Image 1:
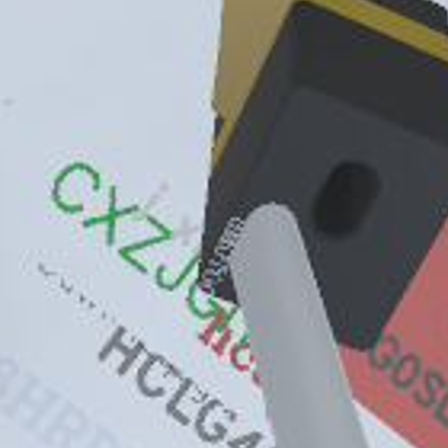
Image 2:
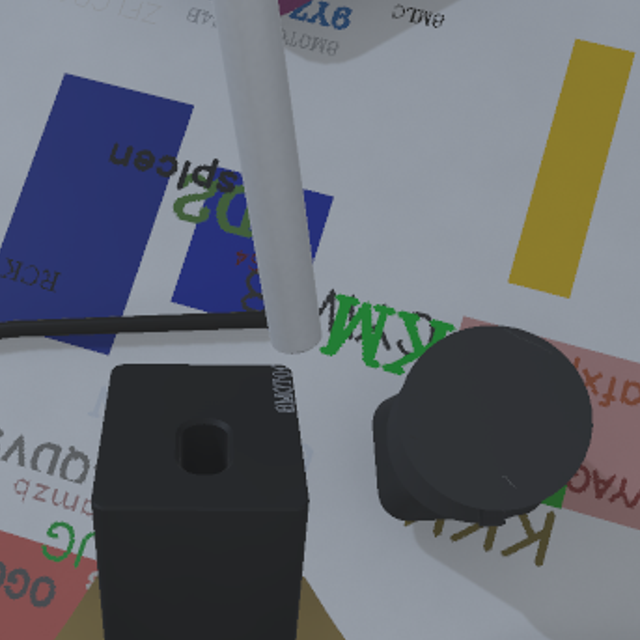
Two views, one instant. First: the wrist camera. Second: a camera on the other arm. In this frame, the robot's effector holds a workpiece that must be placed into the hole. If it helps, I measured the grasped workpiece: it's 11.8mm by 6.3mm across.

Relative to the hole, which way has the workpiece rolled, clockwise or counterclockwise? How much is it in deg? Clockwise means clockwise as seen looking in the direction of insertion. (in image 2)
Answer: counterclockwise, 1 degree
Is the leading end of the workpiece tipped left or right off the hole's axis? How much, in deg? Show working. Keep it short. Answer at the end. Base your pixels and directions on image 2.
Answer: Leading end at [294, 331]
30 mm back along its center line: [257, 85]
If it were straight, that would be at [313, 78]
The difference has a component of 55.9 px left
At about 9.49 px/mm, that's 55.9 / 9.49 = 5.9 mm
Its rear end leans asin(5.9 / 30) = 11° that way, so its leading end points right
Answer: right, 11 degrees
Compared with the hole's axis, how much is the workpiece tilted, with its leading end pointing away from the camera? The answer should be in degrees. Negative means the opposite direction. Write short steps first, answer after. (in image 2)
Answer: If it were straight, the workpiece would be seen about 61° from end-on
It's seen about 60° from end-on
Its rear end leans 61 - 60 = 1° towards the camera, so its leading end points away from the camera
Answer: 1
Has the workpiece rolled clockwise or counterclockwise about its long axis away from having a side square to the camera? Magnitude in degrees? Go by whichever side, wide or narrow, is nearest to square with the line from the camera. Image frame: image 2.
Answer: counterclockwise, 1 degree
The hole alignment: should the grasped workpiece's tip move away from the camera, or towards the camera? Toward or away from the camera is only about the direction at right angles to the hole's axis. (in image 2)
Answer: towards
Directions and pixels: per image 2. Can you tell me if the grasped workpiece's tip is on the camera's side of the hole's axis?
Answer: no
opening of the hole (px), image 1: [343, 201]
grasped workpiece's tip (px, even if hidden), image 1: [261, 239]
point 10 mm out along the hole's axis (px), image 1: [344, 238]
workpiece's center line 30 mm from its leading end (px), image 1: [304, 389]
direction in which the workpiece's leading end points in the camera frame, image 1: [-0.21, -0.60, 0.77]
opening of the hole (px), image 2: [204, 445]
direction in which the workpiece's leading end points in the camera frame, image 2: [0.20, 0.76, 0.62]
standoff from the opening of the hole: 17.0 mm
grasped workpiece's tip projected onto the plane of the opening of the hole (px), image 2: [286, 441]
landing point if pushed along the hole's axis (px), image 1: [264, 176]
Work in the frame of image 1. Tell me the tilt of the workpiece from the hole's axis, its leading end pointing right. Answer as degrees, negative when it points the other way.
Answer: -11
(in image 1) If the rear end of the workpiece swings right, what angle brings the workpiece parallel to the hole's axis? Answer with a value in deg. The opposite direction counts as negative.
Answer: -11
